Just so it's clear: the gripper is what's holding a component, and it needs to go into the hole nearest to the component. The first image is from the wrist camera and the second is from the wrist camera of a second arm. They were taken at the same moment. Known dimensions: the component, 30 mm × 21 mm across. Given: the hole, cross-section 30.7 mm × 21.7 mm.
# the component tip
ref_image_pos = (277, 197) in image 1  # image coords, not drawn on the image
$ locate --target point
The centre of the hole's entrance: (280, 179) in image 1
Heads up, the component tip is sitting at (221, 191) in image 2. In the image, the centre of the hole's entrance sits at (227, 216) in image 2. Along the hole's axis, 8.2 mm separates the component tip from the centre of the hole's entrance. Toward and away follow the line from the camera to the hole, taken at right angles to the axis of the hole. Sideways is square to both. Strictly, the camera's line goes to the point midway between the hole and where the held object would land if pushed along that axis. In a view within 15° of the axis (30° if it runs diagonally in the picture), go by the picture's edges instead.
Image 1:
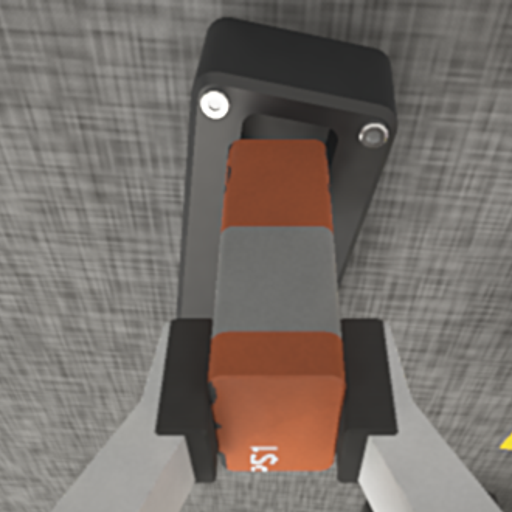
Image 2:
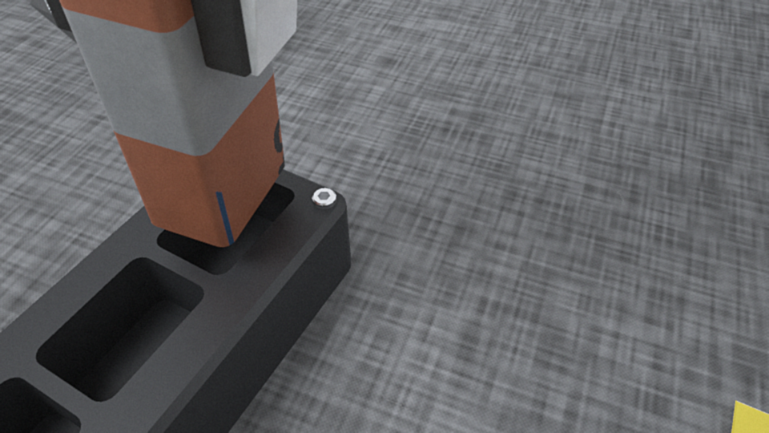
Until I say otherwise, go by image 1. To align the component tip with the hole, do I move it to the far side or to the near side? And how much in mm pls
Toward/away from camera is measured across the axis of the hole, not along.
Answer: far side, 0.9 mm
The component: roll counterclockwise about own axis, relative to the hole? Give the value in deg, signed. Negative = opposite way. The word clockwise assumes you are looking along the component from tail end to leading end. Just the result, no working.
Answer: 10
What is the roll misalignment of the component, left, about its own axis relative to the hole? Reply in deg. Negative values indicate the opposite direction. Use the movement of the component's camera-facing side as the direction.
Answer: 10
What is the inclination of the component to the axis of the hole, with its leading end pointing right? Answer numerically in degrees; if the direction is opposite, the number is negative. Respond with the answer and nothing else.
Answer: -3
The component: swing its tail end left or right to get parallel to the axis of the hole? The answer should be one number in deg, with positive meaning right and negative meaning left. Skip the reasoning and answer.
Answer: -3
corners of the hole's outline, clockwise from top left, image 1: (243, 110), (341, 130), (310, 235), (228, 221)
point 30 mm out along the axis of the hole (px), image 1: (273, 267)
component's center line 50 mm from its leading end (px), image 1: (276, 373)
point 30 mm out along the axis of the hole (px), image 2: (197, 122)
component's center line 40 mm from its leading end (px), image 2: (184, 44)
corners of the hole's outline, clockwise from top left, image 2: (150, 242), (233, 164), (299, 193), (221, 279)
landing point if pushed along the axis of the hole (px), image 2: (228, 214)
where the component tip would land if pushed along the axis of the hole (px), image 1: (279, 175)
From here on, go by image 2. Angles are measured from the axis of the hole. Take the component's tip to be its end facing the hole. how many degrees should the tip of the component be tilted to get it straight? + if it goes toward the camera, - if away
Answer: +2°
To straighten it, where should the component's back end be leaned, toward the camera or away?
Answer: It should be leaned away from the camera.
